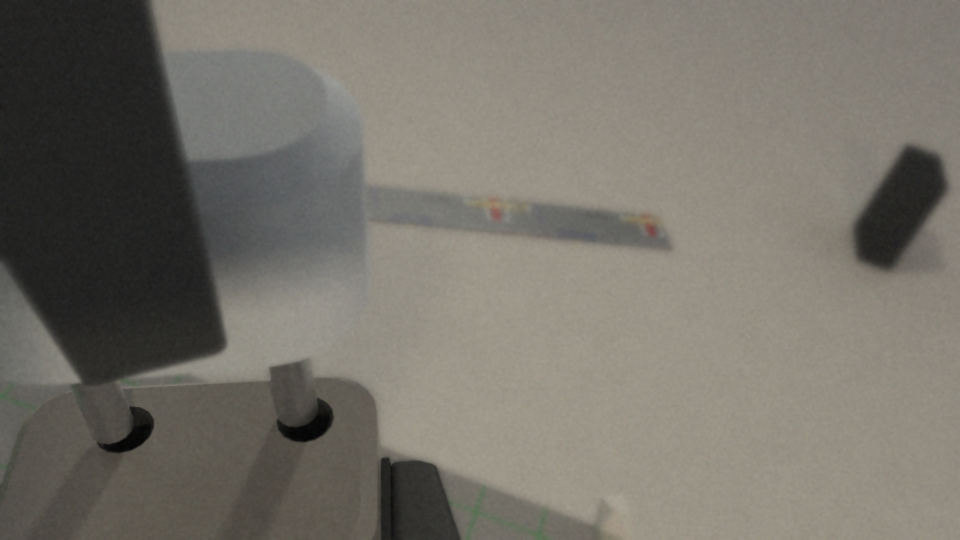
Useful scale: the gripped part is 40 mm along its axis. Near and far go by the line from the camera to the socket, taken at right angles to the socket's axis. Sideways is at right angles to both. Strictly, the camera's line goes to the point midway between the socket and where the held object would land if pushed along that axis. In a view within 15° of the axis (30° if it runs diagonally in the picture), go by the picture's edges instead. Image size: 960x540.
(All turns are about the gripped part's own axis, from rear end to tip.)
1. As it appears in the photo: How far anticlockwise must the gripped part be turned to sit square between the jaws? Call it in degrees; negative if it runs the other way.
11.6
